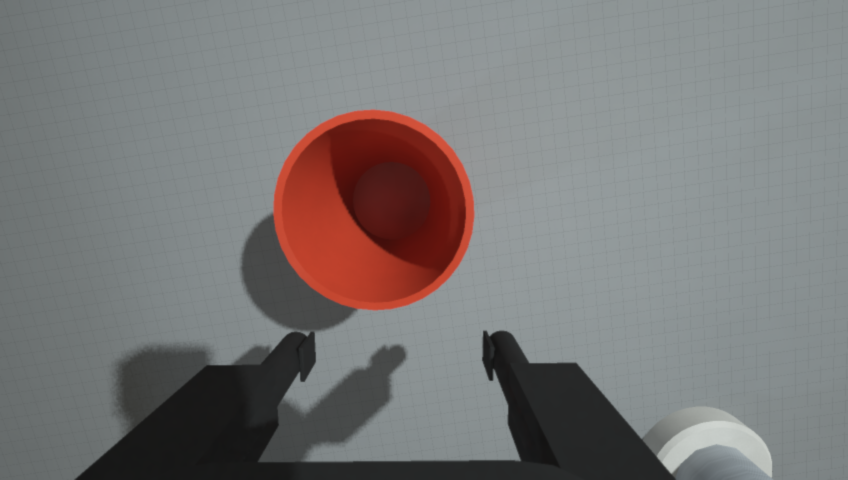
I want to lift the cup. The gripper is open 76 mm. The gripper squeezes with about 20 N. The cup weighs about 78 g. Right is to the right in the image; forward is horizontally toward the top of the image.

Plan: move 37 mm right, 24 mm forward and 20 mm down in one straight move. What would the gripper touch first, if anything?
The cup

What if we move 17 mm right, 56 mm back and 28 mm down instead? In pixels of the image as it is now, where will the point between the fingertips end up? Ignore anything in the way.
(434, 417)

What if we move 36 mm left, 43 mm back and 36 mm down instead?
(341, 389)

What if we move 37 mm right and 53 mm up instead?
(508, 419)
